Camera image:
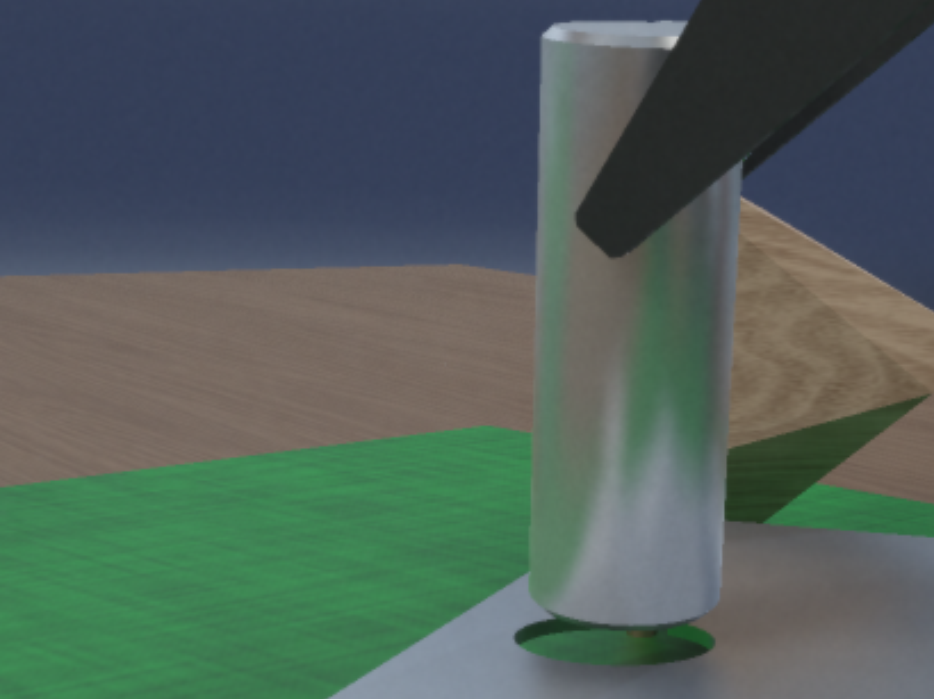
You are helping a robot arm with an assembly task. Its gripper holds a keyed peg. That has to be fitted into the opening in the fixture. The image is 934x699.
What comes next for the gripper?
Tilt the keyed peg's top 6° away from the camera, pivoting on its tip. Shift the keyed peg 1.1 mm left and 4.8 mm towards the camera. Then push it straight in.
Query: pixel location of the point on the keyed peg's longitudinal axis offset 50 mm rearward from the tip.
(638, 213)
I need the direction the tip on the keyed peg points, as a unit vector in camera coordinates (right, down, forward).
[-0.03, 0.96, 0.29]
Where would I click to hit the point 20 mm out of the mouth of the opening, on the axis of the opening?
(618, 483)
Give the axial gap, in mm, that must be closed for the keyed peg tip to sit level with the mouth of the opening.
3.8 mm
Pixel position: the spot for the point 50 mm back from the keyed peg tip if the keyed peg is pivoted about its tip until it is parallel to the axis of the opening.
(634, 208)
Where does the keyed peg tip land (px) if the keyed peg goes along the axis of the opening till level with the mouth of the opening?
(623, 629)
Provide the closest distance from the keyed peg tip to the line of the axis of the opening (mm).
4.9 mm
